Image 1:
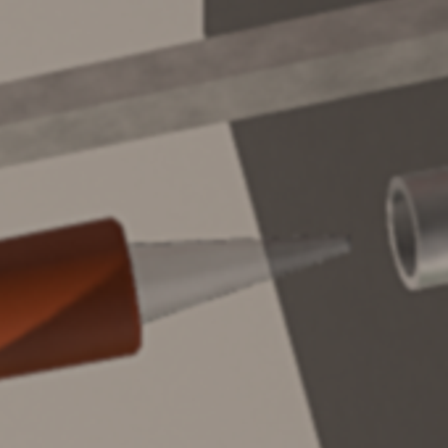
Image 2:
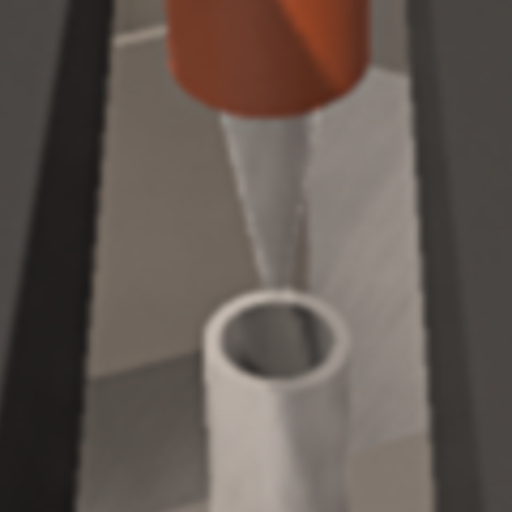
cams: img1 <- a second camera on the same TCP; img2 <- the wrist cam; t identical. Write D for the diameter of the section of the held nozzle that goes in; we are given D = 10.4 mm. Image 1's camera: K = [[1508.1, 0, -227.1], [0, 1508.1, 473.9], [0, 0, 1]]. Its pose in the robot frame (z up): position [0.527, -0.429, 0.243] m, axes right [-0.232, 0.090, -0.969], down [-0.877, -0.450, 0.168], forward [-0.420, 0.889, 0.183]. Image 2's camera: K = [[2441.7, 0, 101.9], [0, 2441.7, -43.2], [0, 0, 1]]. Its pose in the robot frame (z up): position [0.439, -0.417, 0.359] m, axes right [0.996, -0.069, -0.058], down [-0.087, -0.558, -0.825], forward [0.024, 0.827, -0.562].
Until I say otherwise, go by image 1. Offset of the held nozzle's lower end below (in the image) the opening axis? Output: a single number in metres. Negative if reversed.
0.000
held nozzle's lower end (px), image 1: (349, 242)
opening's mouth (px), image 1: (403, 233)
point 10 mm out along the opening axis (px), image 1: (318, 249)
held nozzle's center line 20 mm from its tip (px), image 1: (182, 274)
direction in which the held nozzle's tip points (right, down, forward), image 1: [0.97, -0.17, -0.18]
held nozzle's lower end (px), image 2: (275, 288)
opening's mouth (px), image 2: (276, 339)
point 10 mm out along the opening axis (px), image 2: (274, 260)
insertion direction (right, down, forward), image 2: [0.06, 0.83, 0.56]
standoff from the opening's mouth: 0.006 m
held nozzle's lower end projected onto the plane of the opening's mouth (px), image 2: (277, 338)
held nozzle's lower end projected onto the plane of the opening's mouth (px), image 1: (403, 232)
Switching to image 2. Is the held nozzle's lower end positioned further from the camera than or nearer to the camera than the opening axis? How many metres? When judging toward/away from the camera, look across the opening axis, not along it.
0.000 m
